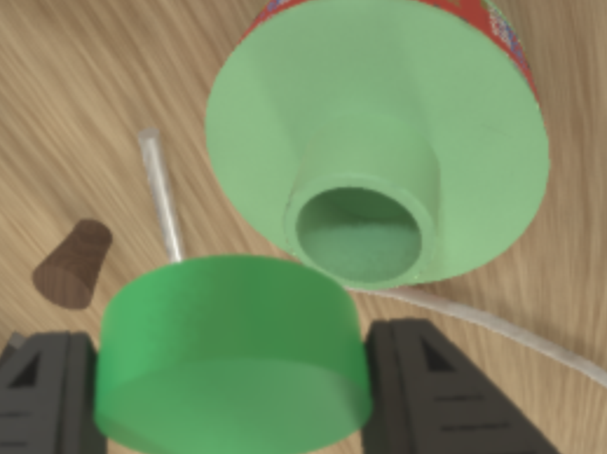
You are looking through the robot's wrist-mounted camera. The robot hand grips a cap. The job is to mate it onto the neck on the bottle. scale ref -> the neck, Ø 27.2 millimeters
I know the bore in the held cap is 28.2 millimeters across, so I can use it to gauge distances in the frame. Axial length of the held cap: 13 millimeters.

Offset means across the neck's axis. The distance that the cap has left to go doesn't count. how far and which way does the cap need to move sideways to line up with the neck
14.3 mm right
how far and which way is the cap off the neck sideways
14.3 mm left
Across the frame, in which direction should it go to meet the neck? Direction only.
right
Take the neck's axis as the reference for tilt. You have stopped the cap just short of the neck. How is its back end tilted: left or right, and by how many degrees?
Right, 19°
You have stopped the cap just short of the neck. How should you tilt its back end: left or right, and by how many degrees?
Left, 19°
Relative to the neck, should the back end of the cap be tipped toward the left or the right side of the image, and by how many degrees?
Toward the left side, 19 degrees
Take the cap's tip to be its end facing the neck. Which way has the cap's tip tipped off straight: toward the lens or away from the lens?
Toward the lens, by 5°.
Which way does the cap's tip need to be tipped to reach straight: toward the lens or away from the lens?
Away from the lens, by 5°.
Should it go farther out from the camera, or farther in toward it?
Farther out from the camera, 8.1 mm.
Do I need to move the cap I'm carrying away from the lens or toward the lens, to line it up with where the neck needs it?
I need to move it away from the lens.
